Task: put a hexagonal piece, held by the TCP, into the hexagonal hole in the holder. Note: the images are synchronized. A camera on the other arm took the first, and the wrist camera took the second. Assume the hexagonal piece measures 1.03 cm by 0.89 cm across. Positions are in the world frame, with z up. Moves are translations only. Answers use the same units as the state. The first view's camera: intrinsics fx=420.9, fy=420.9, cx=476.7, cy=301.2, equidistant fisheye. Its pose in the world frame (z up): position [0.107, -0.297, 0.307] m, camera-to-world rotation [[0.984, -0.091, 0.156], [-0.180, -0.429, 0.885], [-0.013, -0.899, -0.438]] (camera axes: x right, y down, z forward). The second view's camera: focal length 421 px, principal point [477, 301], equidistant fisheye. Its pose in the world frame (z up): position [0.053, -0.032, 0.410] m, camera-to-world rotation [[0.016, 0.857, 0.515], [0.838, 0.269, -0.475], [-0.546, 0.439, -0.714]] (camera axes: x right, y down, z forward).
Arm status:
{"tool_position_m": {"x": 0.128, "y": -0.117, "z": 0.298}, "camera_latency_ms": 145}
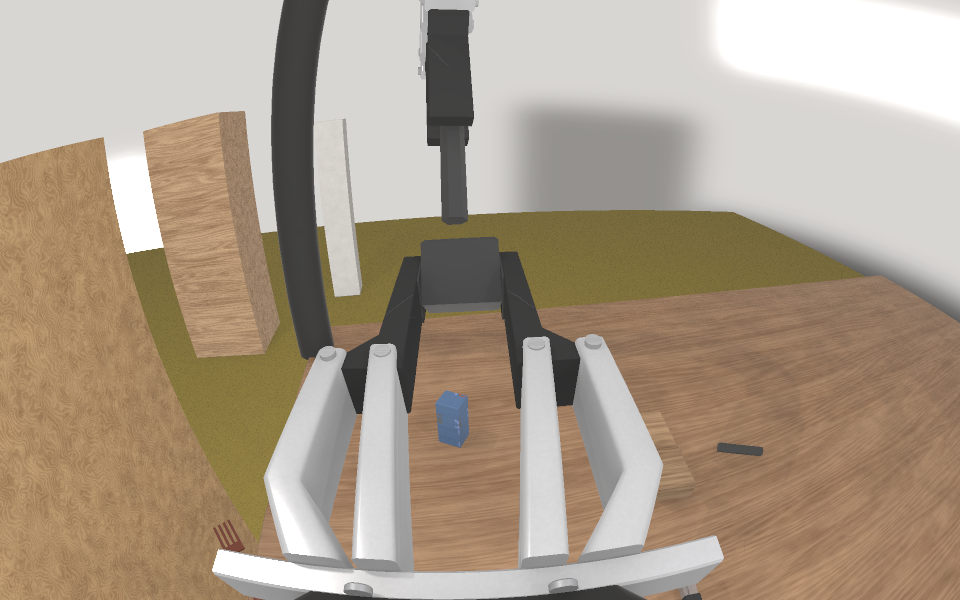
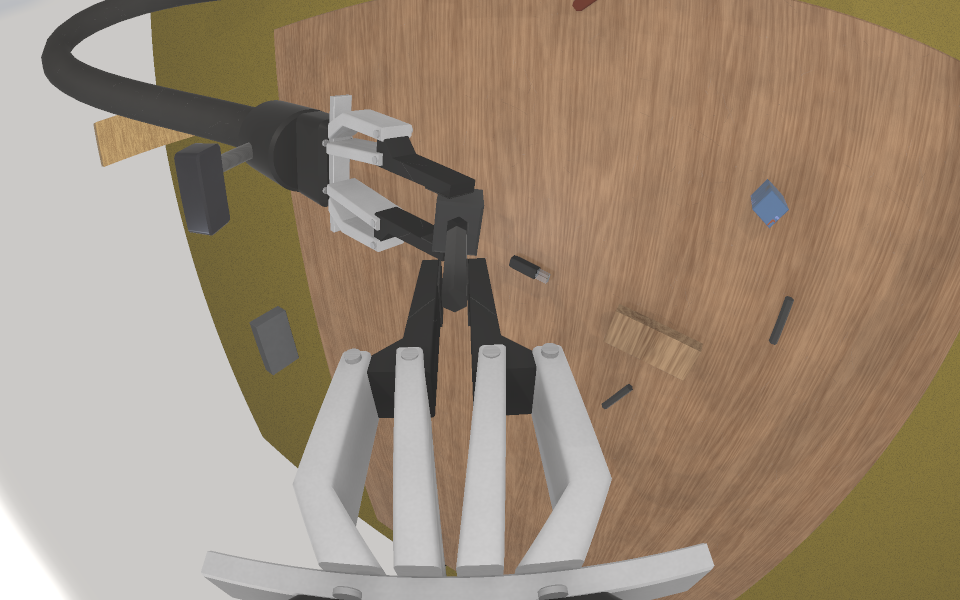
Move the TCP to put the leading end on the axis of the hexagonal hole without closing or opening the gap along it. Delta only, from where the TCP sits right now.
{"x": 0.000, "y": 0.000, "z": 0.000}
